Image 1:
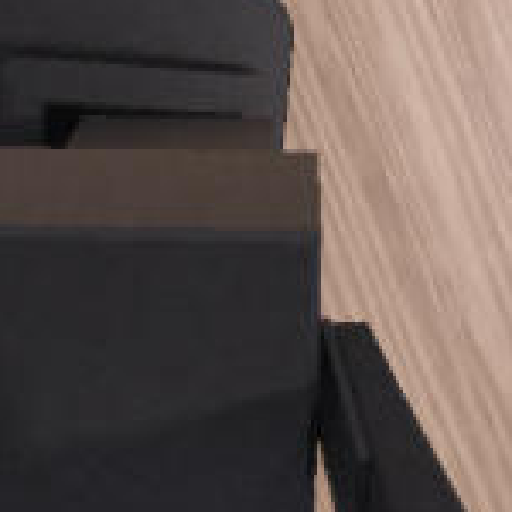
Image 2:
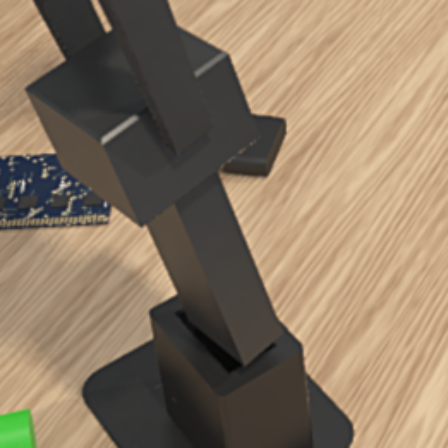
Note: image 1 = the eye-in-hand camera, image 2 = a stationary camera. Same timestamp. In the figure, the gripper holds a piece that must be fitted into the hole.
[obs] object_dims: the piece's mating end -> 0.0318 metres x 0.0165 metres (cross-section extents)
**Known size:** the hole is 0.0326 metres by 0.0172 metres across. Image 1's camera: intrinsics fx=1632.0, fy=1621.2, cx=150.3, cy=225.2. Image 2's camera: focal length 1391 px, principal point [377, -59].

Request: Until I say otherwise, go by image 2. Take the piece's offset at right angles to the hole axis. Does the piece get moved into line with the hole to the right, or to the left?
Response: left
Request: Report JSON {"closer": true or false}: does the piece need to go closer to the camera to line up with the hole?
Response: {"closer": false}
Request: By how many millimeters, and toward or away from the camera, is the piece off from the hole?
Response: 5.8 mm toward the camera.
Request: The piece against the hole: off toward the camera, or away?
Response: toward the camera
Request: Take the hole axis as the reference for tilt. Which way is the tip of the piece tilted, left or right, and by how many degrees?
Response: Right, 11.3 degrees
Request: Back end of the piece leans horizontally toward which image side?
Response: Left
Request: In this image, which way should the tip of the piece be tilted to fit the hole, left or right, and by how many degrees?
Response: Left, 11.3 degrees
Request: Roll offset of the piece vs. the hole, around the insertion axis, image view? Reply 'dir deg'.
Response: ccw 5.0
